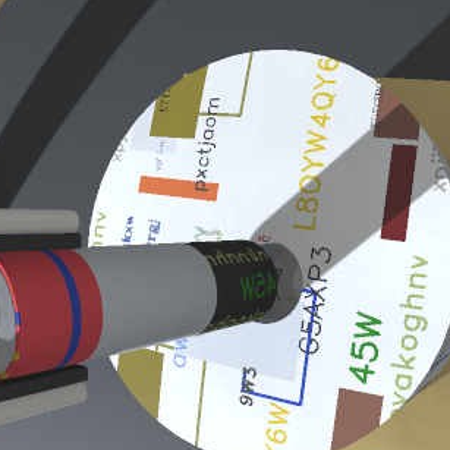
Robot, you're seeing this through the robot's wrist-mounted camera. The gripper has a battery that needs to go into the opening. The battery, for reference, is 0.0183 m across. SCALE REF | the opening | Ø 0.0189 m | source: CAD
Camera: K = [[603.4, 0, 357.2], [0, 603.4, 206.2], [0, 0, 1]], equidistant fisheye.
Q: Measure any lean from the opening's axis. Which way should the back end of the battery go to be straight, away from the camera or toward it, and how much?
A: Toward the camera, 7 degrees.
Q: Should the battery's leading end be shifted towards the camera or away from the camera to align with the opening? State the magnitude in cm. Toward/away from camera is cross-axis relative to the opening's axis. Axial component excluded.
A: 0.29 cm towards
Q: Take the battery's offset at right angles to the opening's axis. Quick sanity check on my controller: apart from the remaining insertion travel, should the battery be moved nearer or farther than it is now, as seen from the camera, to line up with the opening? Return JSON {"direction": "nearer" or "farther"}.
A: {"direction": "nearer"}
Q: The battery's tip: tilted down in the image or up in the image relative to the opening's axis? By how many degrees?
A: 6° up
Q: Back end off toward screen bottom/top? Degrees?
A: Toward screen bottom, 6°
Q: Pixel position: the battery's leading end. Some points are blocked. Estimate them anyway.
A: [244, 280]
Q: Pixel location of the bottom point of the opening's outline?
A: [264, 323]
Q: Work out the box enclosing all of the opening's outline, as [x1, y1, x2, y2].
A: [228, 240, 303, 323]
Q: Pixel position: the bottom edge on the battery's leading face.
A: [245, 321]
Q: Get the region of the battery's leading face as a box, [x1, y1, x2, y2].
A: [211, 239, 278, 321]
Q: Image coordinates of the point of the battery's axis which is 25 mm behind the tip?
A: [168, 292]
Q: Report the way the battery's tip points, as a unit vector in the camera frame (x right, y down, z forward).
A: [0.41, 0.02, 0.91]
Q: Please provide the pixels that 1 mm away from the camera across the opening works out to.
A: 4.0
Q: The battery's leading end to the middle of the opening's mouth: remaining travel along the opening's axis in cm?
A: 0.45 cm
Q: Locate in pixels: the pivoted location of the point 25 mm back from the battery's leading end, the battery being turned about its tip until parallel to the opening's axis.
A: [181, 279]
